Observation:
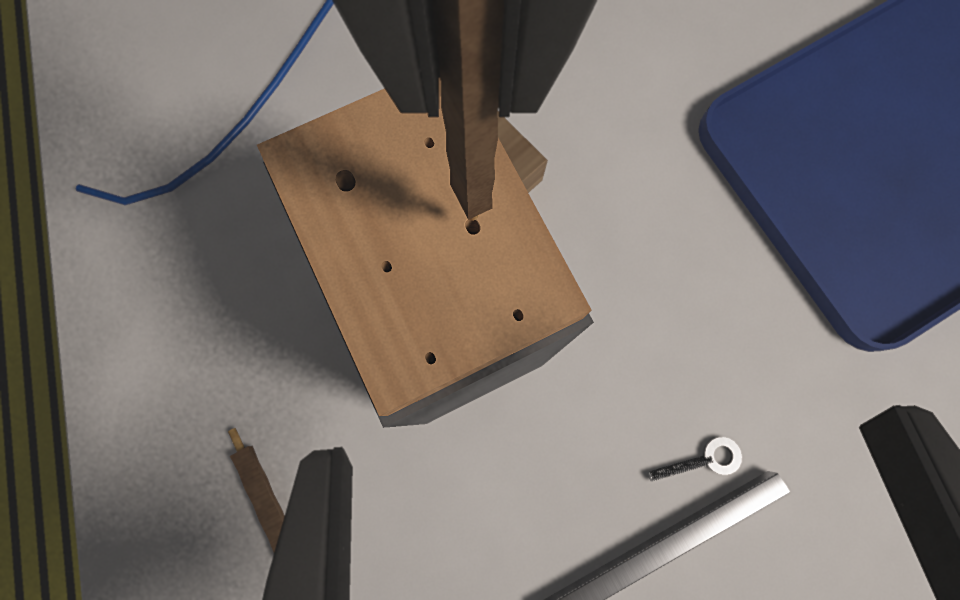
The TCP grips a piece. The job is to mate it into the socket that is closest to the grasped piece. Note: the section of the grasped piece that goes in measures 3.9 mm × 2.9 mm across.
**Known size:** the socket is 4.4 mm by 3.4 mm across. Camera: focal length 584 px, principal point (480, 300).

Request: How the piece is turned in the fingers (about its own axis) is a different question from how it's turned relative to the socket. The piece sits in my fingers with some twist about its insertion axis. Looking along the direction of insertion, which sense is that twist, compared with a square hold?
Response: Counterclockwise

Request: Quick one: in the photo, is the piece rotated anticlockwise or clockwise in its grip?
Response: It's rotated anticlockwise in its grip.
